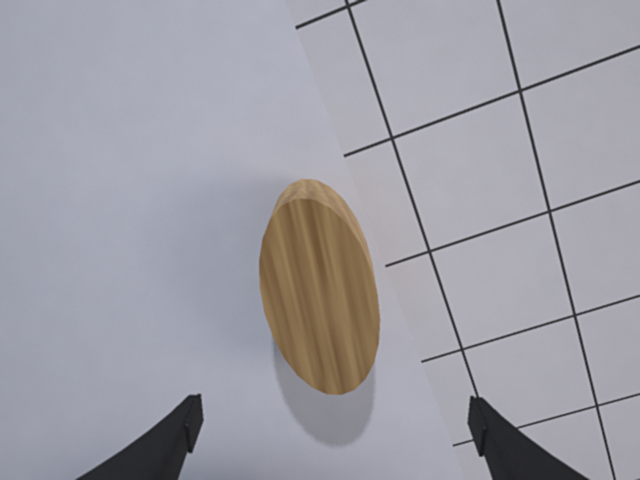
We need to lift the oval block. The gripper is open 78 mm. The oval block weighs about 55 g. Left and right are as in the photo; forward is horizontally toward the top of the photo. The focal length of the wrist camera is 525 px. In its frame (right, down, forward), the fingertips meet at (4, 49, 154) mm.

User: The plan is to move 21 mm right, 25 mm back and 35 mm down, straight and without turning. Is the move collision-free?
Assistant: Yes.

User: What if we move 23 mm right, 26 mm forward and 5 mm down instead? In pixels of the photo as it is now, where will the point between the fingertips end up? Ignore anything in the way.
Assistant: (414, 321)

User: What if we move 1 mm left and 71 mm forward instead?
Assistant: (332, 168)
